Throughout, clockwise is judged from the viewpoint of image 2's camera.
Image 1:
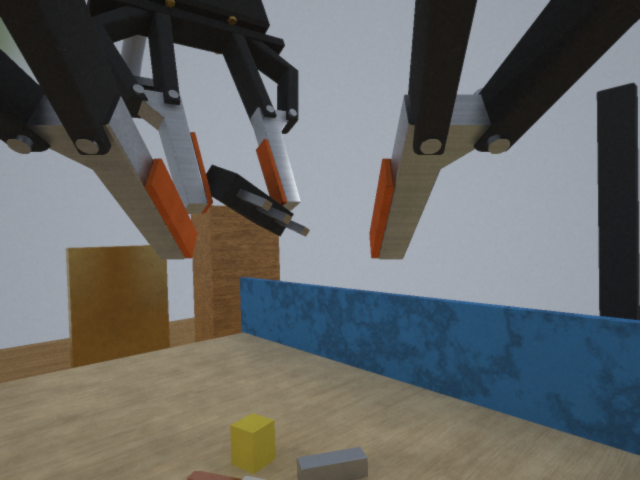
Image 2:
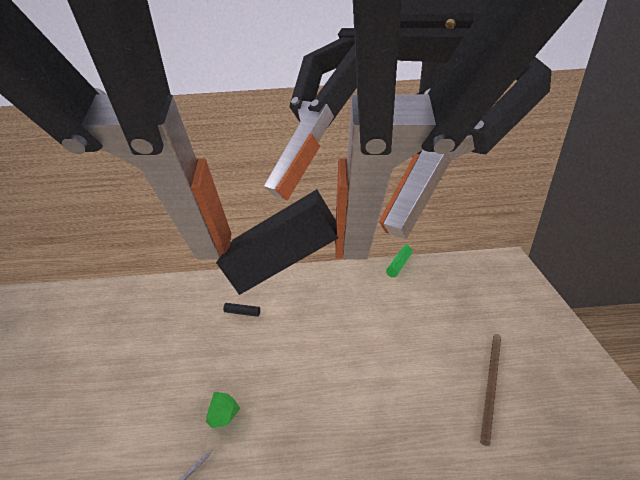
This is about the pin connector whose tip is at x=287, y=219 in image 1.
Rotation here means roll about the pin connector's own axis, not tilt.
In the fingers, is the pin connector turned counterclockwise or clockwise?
Counterclockwise

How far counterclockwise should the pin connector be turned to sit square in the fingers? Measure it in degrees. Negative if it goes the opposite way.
-31
